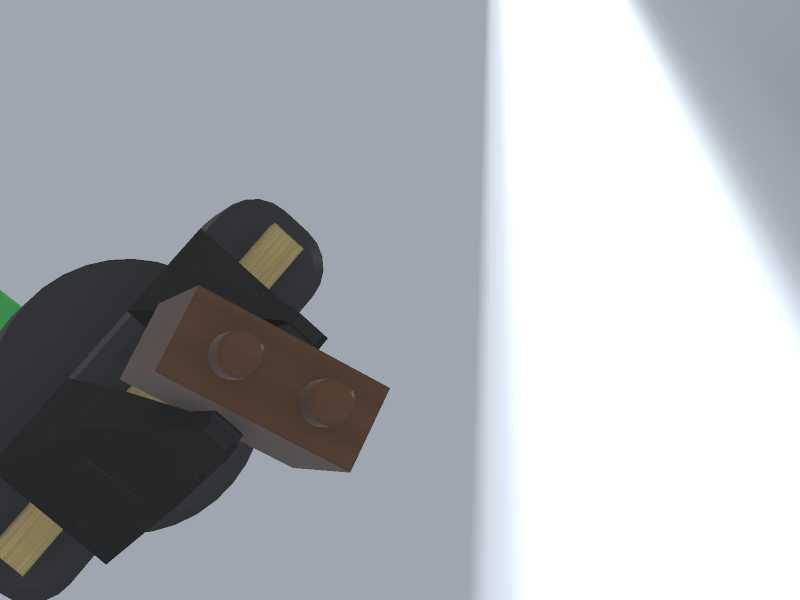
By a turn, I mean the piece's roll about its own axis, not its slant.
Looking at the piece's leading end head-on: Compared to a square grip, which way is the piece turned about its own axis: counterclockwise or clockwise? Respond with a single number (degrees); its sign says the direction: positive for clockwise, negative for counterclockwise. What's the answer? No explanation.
-13.6
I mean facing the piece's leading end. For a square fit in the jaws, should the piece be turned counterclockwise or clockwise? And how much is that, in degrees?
13.6° clockwise
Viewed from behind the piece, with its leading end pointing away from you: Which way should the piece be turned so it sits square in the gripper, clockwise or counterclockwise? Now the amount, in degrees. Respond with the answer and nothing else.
13.6° counterclockwise
